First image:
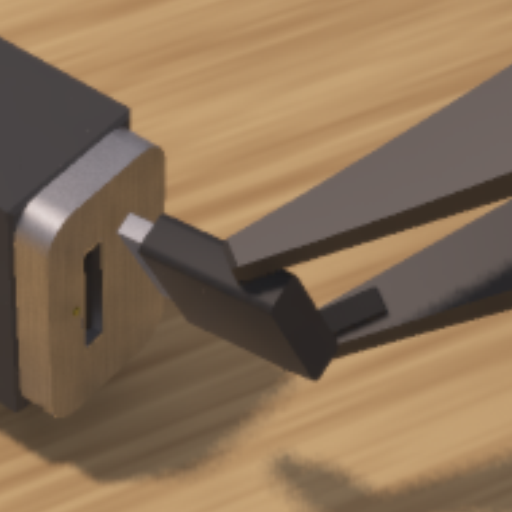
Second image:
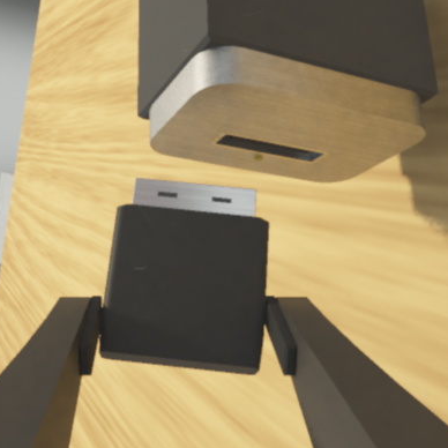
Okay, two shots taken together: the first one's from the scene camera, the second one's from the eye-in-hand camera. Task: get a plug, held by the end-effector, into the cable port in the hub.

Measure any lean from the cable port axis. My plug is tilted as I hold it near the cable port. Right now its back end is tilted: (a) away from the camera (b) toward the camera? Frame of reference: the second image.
b
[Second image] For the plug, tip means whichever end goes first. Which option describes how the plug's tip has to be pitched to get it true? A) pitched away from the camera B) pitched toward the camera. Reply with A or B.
B
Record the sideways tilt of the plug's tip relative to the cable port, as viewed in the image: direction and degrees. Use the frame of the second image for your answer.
Right, 6°
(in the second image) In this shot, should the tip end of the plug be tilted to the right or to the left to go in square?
It should be tilted to the left.
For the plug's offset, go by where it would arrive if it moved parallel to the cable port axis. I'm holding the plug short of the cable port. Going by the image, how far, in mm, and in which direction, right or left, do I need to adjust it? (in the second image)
17.3 mm, right
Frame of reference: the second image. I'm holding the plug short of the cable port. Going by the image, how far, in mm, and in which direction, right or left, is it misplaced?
17.3 mm, left
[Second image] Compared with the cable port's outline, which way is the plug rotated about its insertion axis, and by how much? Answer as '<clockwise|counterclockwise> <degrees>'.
counterclockwise 23
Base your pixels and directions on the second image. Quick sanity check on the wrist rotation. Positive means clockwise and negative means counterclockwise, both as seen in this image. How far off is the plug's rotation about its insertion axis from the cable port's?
-23°
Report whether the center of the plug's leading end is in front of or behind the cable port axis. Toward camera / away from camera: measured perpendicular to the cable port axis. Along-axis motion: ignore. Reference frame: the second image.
In front
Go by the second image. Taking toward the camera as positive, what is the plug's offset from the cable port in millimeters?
10.3 mm
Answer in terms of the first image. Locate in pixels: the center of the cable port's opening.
(93, 295)
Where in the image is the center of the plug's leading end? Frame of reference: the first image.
(145, 254)
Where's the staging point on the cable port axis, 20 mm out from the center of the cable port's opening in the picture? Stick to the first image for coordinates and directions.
(171, 341)
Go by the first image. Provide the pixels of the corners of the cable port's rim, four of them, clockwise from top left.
(83, 256), (101, 240), (102, 332), (85, 348)
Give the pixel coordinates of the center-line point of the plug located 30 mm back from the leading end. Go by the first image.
(270, 313)
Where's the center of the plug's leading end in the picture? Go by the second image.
(195, 187)
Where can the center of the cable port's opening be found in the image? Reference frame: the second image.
(270, 148)
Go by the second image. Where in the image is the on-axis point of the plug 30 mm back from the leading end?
(182, 323)
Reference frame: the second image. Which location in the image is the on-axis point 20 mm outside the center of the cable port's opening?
(275, 229)
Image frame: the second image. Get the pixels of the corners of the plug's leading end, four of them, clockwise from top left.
(135, 176), (257, 188), (254, 197), (136, 185)
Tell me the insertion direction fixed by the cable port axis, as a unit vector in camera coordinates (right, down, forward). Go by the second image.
[0.00, -0.94, 0.34]
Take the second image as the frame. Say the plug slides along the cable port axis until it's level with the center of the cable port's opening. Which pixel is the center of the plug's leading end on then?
(194, 133)
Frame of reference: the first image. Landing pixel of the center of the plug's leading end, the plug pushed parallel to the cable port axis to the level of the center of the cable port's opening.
(92, 223)
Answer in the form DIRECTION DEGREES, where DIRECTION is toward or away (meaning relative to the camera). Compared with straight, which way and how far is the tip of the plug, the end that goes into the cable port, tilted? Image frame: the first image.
away 5
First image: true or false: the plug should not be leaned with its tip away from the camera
true
